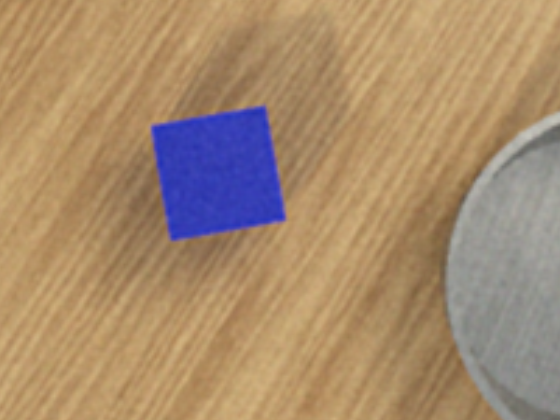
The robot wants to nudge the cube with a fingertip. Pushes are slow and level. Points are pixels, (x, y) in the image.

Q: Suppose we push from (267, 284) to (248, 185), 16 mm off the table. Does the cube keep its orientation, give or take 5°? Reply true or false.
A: false
